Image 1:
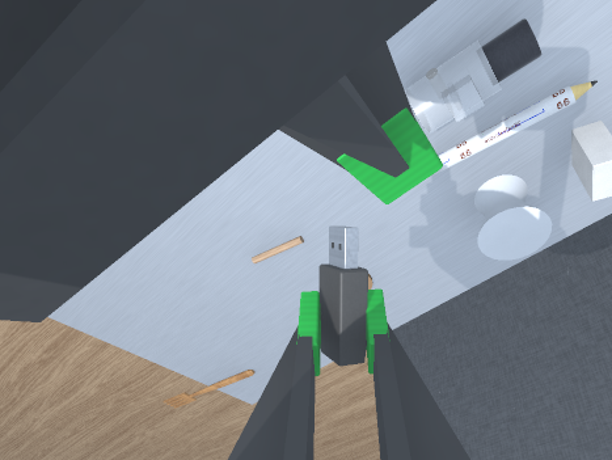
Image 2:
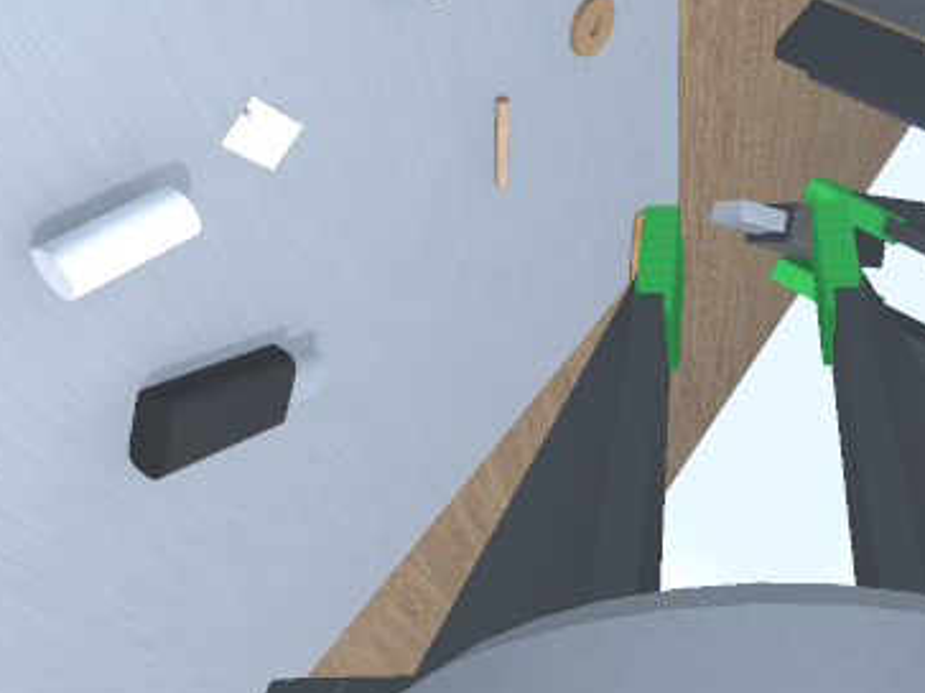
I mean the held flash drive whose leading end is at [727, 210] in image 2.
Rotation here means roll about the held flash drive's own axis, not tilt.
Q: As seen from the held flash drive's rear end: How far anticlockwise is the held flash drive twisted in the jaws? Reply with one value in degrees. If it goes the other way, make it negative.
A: -24
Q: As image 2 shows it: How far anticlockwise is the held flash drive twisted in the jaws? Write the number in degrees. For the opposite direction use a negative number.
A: +24
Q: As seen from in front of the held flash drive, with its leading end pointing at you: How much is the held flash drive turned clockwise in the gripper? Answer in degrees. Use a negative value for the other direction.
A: -24
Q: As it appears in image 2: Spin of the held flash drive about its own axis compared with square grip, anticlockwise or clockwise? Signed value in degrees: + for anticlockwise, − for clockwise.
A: +24
